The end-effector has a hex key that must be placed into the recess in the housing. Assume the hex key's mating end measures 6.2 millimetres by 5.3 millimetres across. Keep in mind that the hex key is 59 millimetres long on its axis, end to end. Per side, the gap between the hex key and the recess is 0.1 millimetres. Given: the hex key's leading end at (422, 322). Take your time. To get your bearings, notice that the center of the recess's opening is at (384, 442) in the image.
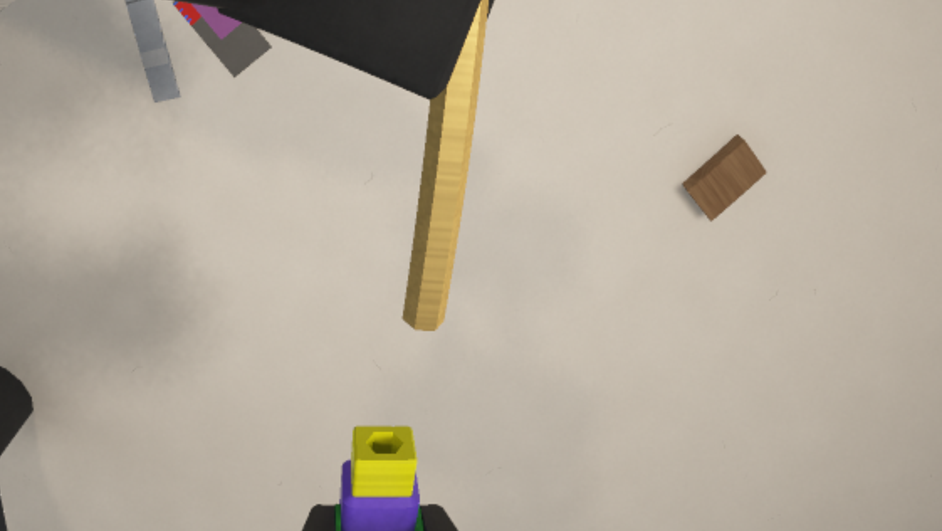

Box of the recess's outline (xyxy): [366, 432, 402, 453]
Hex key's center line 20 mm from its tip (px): (442, 192)
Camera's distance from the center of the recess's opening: 11.4 cm
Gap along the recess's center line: 25 mm
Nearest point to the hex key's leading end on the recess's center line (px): (397, 314)
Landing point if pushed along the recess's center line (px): (406, 451)

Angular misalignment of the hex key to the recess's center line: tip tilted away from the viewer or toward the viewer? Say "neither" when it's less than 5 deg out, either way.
neither

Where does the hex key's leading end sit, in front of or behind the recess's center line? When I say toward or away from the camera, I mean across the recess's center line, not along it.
In front

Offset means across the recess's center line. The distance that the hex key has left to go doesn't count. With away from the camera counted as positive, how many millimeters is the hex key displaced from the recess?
-2 mm

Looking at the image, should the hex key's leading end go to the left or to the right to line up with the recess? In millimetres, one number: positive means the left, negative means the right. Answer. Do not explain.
4

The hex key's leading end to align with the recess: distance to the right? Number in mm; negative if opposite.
-4

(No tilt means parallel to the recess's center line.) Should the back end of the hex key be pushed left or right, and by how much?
Left, 2°
